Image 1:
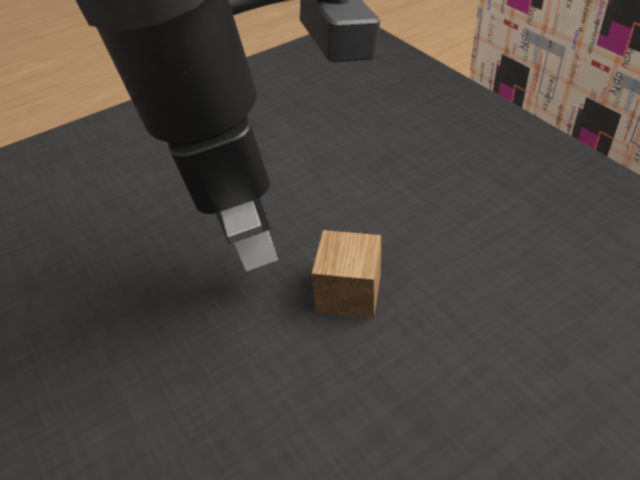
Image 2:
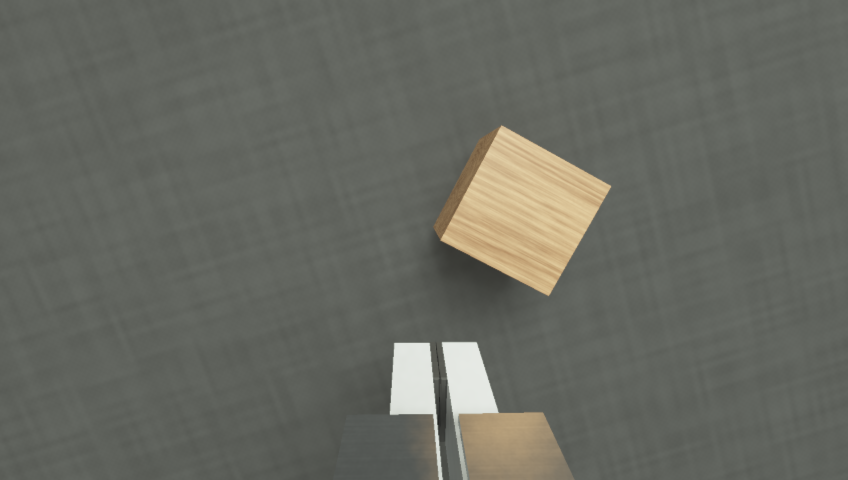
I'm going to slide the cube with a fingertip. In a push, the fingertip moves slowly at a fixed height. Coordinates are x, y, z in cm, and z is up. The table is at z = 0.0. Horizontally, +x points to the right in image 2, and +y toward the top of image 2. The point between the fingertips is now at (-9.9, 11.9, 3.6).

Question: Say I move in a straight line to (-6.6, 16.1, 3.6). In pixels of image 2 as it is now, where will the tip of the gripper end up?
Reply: (525, 256)

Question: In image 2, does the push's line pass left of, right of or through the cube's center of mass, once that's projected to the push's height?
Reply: Right of it

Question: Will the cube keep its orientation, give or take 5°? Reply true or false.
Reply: false

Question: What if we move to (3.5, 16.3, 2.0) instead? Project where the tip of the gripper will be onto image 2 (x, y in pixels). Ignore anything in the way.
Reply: (764, 243)

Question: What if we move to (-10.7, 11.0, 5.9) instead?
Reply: (411, 429)
